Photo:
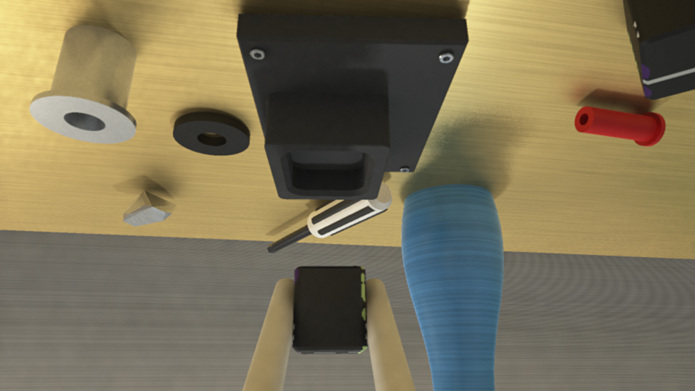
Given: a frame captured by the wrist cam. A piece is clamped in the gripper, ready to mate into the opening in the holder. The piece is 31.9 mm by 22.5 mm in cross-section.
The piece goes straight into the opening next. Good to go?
Yes. It's lined up and straight, so slide it straight in.

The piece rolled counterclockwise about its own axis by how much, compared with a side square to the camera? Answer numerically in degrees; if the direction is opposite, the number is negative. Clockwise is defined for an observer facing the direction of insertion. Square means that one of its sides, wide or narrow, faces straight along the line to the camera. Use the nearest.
0
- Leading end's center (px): (330,275)
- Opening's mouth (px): (327,176)
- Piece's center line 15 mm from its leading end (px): (330,320)
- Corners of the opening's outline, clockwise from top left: (284,153), (370,154), (363,194), (292,194)
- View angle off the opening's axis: 67 degrees
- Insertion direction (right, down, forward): [0.00, -0.93, 0.36]
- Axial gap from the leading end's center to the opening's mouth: 38 mm
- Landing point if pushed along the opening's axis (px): (331,174)
